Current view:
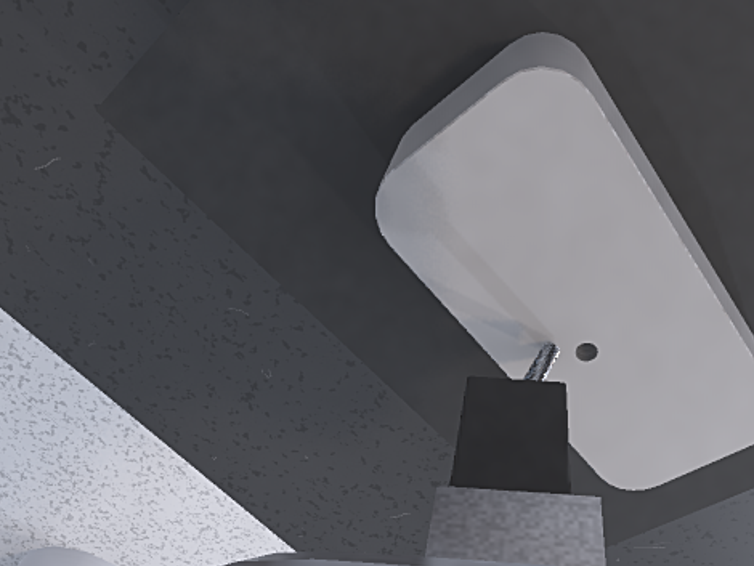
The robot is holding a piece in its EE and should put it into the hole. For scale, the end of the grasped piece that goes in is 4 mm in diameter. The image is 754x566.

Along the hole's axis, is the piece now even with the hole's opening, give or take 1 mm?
yes

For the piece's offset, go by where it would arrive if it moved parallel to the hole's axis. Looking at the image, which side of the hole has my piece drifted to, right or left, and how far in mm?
Left, 7.6 mm

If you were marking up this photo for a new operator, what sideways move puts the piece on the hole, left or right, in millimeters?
Right, 7.6 mm

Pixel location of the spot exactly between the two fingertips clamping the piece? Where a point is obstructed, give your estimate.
(513, 423)

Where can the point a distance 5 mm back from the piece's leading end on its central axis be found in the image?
(543, 363)

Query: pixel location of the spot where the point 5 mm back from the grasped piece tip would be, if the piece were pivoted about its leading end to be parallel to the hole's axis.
(551, 363)

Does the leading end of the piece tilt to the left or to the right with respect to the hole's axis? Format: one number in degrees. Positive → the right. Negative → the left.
20

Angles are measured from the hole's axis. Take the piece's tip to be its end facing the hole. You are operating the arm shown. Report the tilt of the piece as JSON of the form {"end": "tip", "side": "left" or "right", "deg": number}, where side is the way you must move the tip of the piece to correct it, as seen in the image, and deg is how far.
{"end": "tip", "side": "left", "deg": 20}

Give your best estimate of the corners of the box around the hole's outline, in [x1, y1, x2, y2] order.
[575, 342, 597, 361]

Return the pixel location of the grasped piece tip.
(551, 349)

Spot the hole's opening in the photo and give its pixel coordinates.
(586, 352)

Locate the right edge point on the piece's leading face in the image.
(560, 351)

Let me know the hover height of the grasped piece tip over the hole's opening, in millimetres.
0.8

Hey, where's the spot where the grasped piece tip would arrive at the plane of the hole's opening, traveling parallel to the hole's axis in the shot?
(551, 347)

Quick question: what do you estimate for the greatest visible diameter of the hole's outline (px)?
23

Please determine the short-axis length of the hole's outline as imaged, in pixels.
18

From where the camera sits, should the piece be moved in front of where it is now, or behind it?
behind

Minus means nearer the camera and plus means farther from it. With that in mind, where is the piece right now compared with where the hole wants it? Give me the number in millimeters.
-1.7 mm
